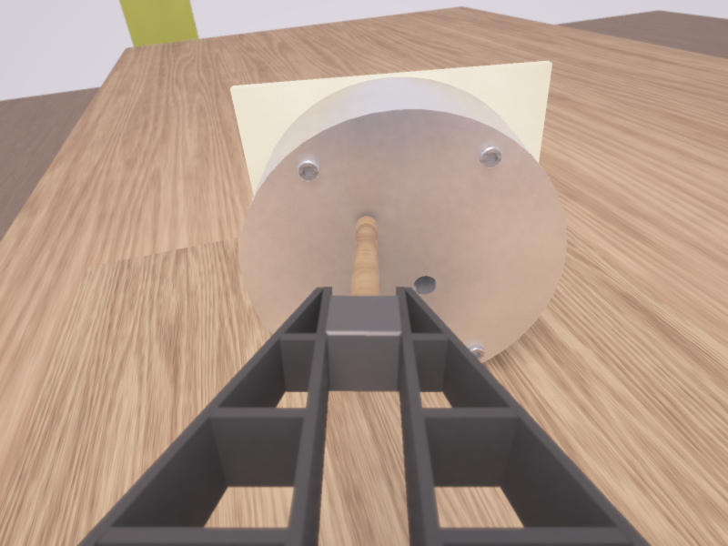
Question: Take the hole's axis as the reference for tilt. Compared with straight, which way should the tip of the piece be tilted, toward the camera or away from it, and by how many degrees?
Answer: Toward the camera, 9°
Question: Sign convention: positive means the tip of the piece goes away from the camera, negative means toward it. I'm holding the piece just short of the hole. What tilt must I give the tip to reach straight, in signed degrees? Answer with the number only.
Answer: -9
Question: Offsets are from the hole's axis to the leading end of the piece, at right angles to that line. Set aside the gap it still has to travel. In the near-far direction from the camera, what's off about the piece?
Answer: It's too near the camera.
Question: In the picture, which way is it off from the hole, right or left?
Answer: left
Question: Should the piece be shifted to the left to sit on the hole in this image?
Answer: No
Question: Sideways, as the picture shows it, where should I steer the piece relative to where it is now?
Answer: Further right
